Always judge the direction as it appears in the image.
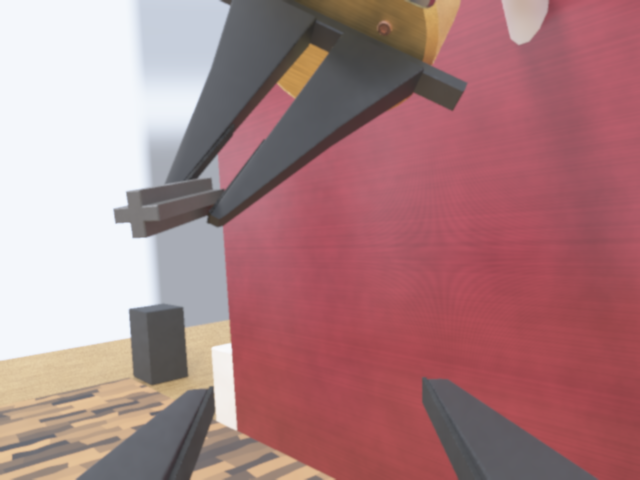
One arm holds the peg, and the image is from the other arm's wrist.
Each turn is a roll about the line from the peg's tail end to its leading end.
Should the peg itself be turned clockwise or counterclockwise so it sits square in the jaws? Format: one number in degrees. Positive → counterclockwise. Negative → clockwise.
-30
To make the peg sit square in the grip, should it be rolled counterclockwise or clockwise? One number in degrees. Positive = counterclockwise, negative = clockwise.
-30
